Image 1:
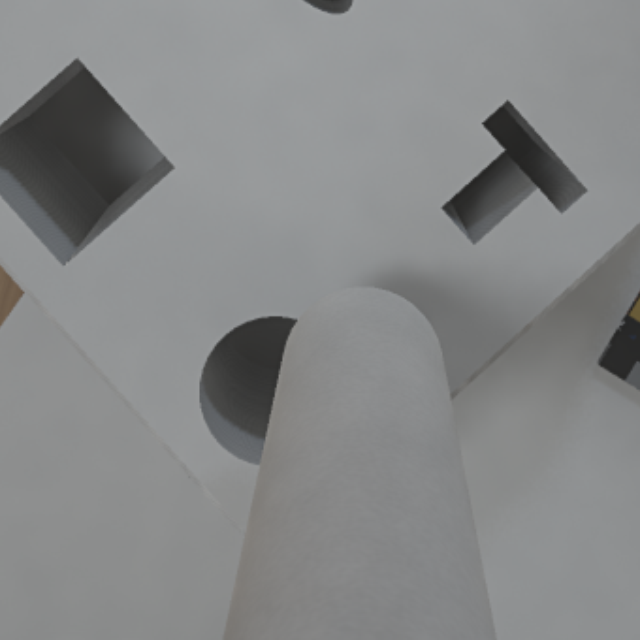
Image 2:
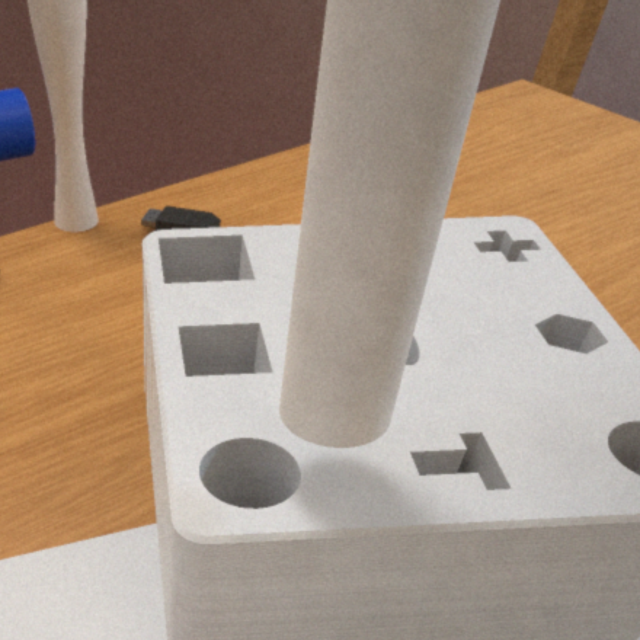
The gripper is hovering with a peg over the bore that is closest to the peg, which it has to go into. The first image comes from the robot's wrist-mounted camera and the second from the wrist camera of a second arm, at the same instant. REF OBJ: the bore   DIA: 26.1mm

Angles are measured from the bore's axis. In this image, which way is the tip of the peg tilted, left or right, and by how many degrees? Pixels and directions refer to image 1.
Right, 3 degrees
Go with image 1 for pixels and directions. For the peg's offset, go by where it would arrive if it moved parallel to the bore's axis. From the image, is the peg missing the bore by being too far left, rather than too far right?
No
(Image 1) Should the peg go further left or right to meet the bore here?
left
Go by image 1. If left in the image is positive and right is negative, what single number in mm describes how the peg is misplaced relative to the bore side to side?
-14.8 mm
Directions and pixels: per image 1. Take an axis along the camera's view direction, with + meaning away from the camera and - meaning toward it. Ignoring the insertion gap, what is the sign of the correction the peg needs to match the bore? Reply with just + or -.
+
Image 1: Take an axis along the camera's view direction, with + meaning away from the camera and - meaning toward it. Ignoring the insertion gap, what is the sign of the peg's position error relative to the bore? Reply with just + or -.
-
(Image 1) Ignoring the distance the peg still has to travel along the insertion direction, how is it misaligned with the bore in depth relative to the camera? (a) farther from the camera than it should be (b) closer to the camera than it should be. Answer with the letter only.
b
